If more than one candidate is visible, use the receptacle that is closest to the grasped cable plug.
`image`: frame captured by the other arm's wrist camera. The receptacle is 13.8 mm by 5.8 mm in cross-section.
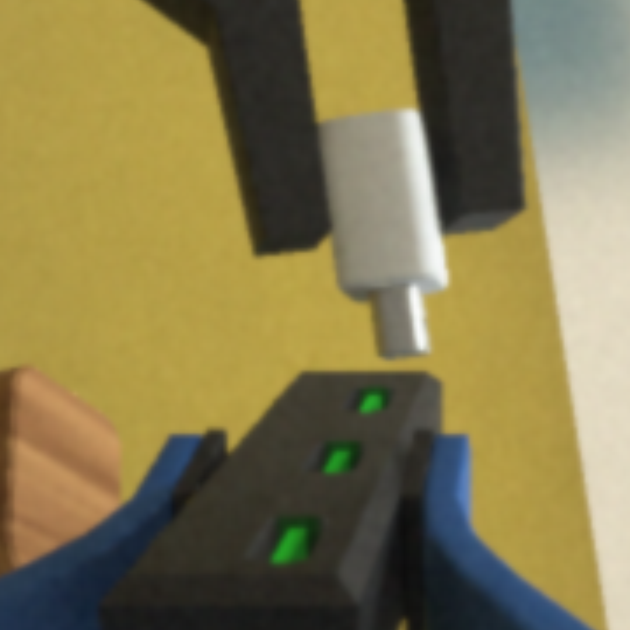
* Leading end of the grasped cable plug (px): (404, 355)
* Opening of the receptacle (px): (335, 456)
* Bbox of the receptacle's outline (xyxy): [301, 440, 368, 472]
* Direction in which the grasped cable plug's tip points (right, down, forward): [0.15, 0.99, -0.06]
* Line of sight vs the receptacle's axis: 75.7°
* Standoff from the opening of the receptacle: 11.4 mm
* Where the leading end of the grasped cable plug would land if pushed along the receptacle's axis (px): (406, 458)
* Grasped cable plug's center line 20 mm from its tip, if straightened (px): (401, 169)
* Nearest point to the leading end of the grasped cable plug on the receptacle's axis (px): (333, 353)

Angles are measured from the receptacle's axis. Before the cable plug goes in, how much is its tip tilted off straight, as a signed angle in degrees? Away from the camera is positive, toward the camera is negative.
-13.5°

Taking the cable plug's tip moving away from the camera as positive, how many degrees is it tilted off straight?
-13.5°

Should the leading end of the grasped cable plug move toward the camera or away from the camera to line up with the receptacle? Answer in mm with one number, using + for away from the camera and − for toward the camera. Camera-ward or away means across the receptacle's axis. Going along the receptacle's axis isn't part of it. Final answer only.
2.1

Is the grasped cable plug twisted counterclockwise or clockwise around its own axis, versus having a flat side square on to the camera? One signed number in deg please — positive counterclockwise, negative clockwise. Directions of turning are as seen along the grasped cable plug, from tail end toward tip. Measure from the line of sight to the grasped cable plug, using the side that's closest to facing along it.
-3.8

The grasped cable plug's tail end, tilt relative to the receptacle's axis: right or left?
Left

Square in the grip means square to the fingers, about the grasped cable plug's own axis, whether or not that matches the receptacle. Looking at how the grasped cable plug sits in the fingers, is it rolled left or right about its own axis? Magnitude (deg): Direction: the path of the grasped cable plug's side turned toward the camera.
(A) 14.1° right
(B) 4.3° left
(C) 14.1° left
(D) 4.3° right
C
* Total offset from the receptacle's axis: 7.9 mm
